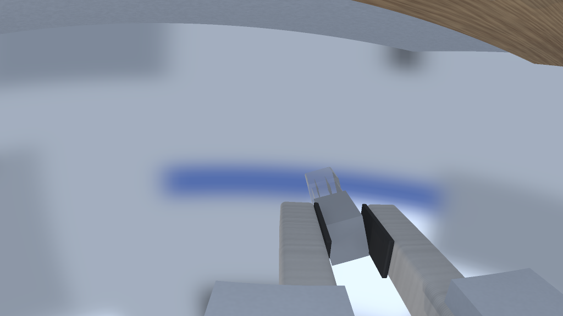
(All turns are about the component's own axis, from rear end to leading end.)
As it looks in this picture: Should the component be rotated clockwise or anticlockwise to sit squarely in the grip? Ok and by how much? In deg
clockwise, 18°
